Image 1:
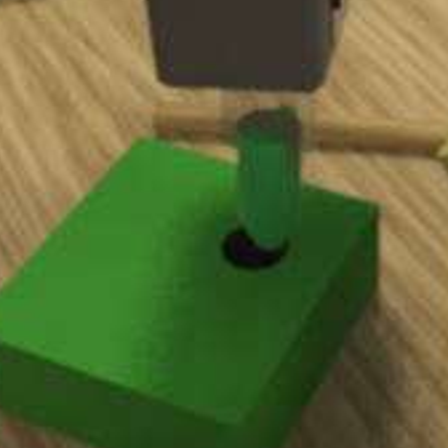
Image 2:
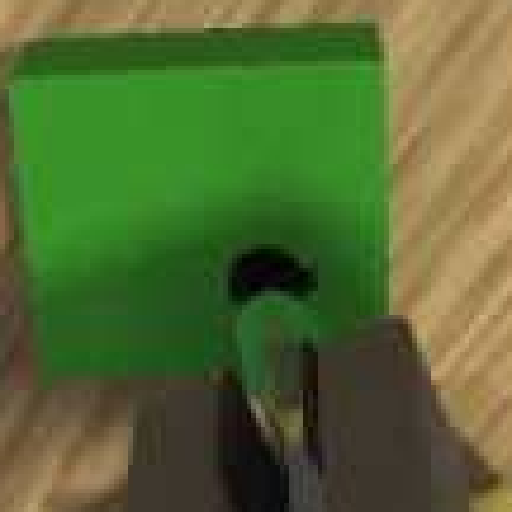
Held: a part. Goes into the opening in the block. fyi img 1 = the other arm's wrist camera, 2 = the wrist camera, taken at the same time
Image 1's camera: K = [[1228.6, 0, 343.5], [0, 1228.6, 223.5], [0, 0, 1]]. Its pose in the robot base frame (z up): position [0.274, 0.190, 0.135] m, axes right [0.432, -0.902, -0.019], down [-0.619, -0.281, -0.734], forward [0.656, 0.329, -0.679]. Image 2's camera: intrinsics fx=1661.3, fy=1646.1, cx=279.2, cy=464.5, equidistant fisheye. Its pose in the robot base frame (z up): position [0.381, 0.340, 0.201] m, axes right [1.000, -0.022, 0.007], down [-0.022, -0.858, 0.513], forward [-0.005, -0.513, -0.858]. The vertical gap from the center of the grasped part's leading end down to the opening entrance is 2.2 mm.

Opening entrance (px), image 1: (255, 246)
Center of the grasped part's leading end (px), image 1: (270, 240)
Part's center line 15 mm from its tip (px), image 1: (269, 148)
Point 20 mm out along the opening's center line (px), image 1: (244, 133)
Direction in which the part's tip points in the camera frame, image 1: [-0.02, 0.80, 0.61]
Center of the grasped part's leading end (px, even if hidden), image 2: (267, 308)
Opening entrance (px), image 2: (265, 282)
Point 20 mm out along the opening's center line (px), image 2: (265, 356)
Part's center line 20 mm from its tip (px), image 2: (286, 384)
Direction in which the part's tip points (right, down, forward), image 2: [-0.11, -0.51, 0.86]
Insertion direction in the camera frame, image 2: [-0.01, -0.51, 0.86]
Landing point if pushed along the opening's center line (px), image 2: (267, 300)
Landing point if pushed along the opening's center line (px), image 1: (271, 251)
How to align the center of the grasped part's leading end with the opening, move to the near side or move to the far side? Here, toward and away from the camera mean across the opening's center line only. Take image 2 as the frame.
Near side
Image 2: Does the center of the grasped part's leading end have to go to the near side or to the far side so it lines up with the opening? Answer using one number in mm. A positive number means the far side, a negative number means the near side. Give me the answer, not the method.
-2.5
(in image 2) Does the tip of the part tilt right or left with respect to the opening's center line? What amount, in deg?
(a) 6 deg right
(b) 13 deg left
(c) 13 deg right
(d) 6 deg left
d
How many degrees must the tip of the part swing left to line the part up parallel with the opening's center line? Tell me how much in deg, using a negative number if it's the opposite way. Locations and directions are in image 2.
-6
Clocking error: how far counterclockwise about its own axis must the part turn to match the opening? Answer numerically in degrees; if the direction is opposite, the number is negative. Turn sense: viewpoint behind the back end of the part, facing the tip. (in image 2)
0
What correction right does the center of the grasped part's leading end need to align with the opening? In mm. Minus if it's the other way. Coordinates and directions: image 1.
-2.2
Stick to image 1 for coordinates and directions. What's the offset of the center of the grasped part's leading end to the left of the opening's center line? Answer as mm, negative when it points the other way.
-2.2
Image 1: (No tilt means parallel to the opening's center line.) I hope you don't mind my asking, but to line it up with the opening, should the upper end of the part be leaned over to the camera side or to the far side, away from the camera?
Camera side
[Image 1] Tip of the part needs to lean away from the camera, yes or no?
Yes
